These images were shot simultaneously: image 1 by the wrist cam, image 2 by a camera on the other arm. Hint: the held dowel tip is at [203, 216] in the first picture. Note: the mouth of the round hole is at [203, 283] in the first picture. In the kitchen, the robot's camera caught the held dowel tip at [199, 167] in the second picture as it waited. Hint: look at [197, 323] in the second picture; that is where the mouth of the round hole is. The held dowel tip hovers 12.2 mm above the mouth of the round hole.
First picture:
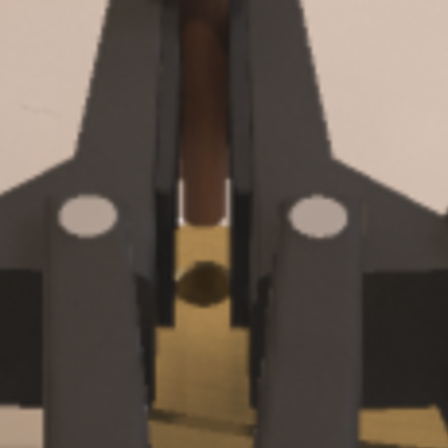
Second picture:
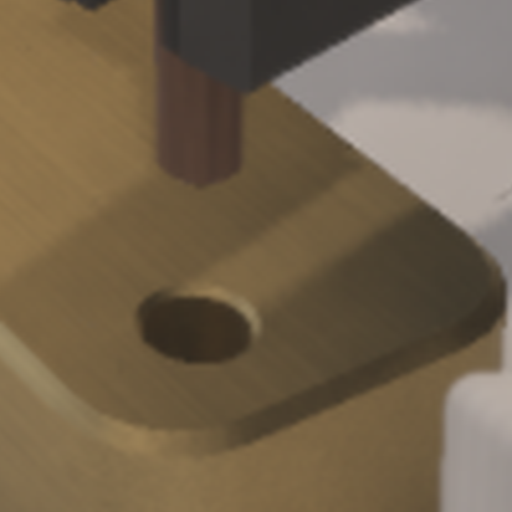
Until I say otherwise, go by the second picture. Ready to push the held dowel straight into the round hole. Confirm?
Yes. It's lined up and straight, so slide it straight in.
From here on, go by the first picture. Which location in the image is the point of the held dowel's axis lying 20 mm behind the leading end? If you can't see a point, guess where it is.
[204, 89]
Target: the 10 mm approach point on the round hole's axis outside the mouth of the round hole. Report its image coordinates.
[203, 229]
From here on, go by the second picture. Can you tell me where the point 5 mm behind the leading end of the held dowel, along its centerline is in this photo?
[199, 100]
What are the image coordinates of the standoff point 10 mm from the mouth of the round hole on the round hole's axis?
[198, 195]
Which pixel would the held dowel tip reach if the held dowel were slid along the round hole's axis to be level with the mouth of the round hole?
[197, 323]
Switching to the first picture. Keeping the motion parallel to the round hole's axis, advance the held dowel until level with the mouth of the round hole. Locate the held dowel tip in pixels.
[203, 283]
